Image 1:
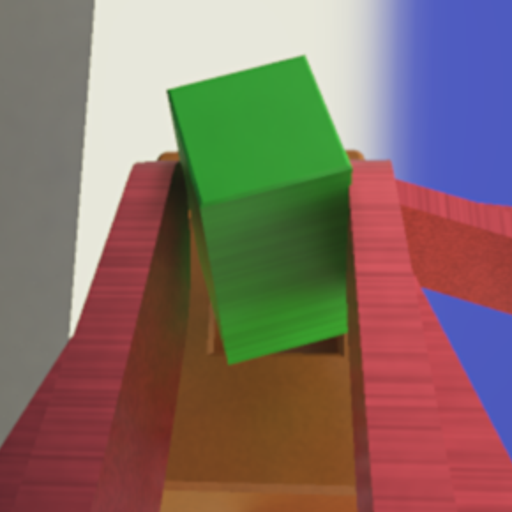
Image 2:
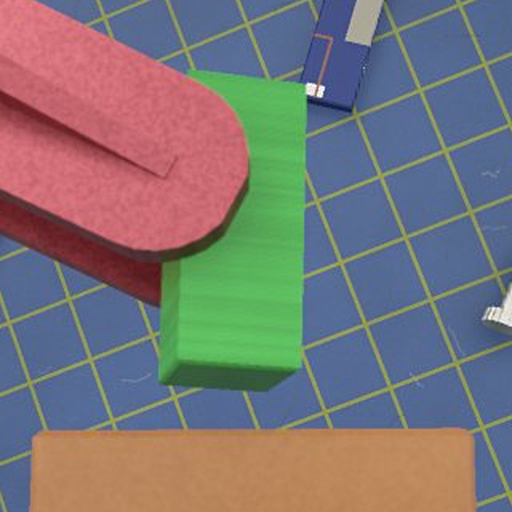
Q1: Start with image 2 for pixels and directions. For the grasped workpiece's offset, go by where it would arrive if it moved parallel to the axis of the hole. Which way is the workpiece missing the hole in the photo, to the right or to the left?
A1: It's missing it to the left.
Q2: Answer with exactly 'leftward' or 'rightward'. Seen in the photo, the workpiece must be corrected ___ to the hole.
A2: rightward
